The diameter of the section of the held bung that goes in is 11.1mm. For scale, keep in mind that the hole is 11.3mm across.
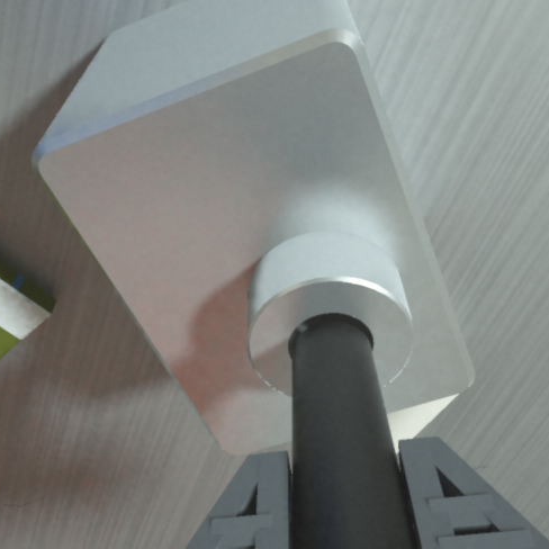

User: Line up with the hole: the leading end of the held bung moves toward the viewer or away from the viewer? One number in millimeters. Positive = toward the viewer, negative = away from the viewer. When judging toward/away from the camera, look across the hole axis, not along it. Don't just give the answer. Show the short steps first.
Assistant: Tip at (331, 354), hole at (330, 346)
Gap along the axis ≈ 0.7 mm
Pushed straight in, it lands at (331, 350)
Its miss has a component of 4.4 px away from the viewer
Scale that way ≈ 5.64 px/mm
Offset = 4.4 / 5.64 = 0.8 mm
=> 0.8
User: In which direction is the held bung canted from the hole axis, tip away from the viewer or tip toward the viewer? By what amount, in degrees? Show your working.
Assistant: Tip at (331, 354)
20 mm back along its center line: (345, 472)
If it were straight, that would be at (346, 485)
The difference has a component of 12.4 px toward the viewer
At about 6.09 px/mm, that's 12.4 / 6.09 = 2.0 mm
Its back end leans asin(2.0 / 20) = 6° that way, so its tip points away from the viewer
=> Away, 6°
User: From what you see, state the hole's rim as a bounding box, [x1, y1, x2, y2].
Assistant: [287, 312, 373, 377]
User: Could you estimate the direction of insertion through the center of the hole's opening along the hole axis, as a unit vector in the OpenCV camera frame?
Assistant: [-0.01, -0.52, 0.85]
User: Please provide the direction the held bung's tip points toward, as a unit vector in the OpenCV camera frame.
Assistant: [0.00, -0.43, 0.90]
